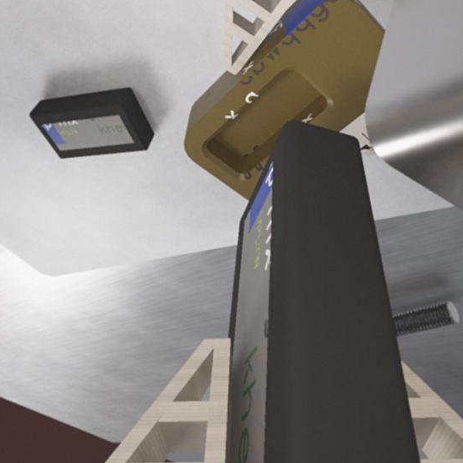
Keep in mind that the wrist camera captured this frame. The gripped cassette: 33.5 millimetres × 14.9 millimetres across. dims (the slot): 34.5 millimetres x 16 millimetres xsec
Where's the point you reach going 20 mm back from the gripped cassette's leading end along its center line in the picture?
(294, 266)
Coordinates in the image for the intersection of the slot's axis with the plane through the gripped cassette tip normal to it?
(269, 204)
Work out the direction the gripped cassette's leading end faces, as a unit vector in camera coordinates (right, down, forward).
[0.06, -0.69, 0.72]
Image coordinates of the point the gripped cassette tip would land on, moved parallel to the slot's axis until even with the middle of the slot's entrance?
(283, 110)
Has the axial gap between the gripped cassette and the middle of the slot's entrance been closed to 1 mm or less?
no
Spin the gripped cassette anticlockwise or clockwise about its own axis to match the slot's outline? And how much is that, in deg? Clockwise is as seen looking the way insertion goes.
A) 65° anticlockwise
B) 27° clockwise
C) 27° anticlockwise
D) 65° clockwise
B
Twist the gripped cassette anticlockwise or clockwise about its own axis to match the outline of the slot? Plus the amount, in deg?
27° clockwise
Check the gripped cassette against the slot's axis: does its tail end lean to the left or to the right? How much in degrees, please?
5° left
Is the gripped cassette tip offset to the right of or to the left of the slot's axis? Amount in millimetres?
5 mm right
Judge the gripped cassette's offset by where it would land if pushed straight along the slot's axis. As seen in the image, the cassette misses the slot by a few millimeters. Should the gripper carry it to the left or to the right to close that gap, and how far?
To the left, 5 mm
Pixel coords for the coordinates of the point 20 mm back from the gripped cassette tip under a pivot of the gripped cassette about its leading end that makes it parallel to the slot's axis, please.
(303, 259)
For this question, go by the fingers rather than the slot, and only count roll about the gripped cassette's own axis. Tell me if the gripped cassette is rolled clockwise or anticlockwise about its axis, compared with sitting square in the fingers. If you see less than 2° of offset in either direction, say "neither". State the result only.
clockwise
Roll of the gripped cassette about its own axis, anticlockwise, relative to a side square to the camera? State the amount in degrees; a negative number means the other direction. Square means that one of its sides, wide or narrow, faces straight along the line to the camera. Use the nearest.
-21
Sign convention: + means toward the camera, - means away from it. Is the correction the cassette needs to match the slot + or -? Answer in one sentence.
The correction is -.
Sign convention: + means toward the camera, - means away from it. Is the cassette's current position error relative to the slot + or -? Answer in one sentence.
The error is +.
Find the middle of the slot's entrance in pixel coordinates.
(265, 128)
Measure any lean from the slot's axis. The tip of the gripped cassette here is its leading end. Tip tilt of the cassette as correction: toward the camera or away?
As correction, the tip should be tilted 6° away from the camera.
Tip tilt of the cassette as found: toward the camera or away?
As found, the tip is tilted 6° toward the camera.
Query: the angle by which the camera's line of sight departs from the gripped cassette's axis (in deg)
46
